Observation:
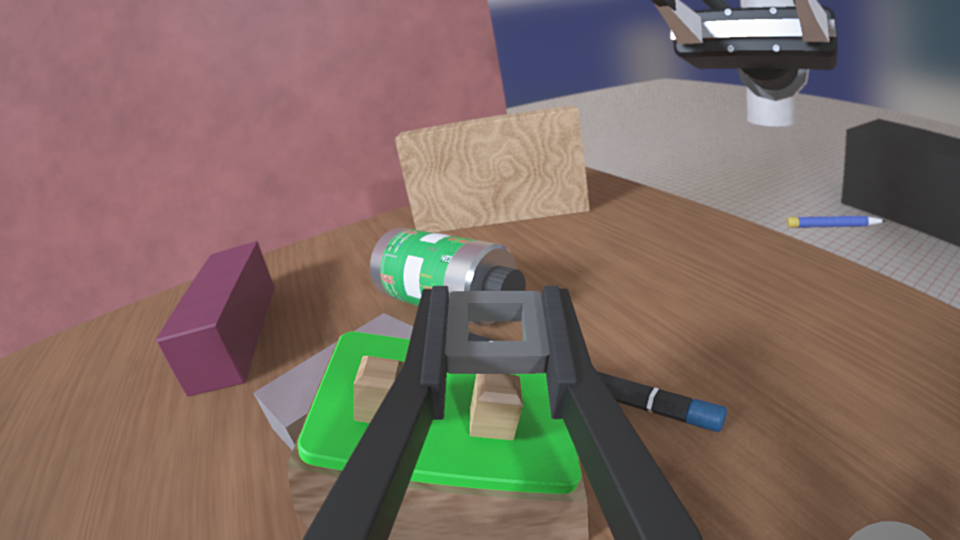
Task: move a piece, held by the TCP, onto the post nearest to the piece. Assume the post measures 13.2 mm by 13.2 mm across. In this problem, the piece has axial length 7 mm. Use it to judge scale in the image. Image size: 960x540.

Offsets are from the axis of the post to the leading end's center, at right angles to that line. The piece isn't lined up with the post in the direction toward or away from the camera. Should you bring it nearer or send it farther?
Nearer
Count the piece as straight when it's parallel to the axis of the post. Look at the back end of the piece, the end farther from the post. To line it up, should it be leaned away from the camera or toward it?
Away
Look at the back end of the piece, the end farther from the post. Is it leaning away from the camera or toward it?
Toward it
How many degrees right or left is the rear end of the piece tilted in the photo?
7° left.
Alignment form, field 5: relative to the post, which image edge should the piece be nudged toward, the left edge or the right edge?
Right edge
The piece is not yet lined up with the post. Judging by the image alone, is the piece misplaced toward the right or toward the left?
Toward the left
